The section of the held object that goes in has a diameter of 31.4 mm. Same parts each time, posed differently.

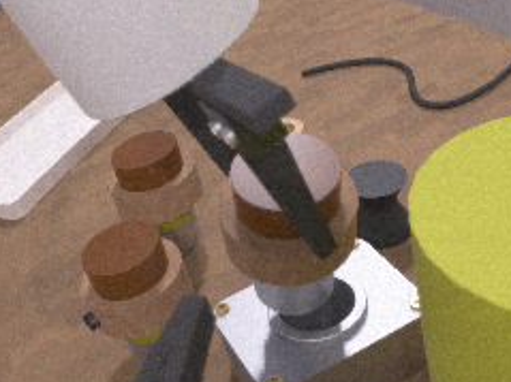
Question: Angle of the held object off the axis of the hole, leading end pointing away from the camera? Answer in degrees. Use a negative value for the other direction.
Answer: +12
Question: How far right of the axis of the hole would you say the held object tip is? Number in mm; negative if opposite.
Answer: -6.7
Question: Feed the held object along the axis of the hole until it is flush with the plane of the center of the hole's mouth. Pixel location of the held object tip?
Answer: (300, 306)

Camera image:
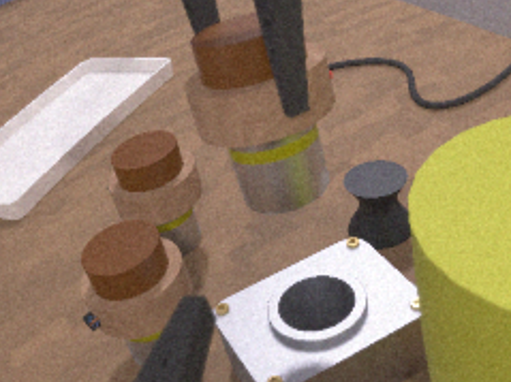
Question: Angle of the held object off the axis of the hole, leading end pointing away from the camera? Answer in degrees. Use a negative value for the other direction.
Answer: -7
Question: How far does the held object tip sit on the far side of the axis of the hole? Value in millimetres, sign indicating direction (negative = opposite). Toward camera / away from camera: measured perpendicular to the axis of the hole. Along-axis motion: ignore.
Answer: +3.5
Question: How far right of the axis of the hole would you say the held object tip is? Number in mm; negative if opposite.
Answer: -1.6
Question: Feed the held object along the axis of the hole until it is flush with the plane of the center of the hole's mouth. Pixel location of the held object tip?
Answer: (311, 297)

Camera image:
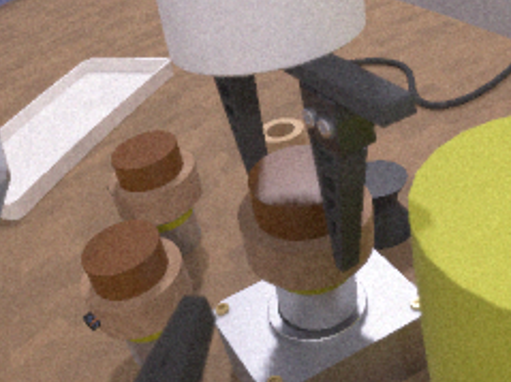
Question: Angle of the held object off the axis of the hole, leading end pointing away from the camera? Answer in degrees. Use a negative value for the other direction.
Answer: +3
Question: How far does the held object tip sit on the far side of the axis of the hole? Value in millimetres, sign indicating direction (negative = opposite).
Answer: -3.0
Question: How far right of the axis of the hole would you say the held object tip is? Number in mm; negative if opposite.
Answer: +0.9
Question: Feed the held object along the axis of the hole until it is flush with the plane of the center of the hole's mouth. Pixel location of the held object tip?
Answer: (319, 307)

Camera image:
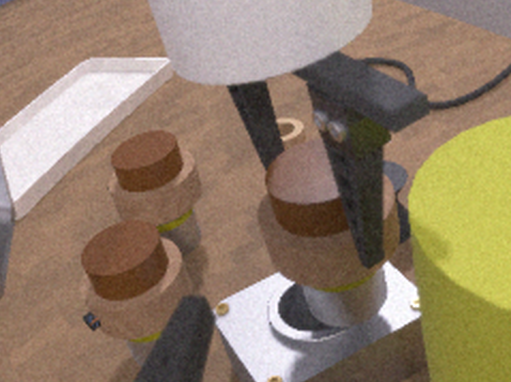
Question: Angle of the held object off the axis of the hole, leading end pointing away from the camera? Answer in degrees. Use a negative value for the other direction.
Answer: +2
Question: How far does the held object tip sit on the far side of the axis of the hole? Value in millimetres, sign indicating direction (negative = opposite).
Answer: -8.5
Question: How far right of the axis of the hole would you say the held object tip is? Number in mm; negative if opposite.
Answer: +12.6
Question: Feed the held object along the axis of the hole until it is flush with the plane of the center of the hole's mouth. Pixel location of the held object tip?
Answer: (350, 310)
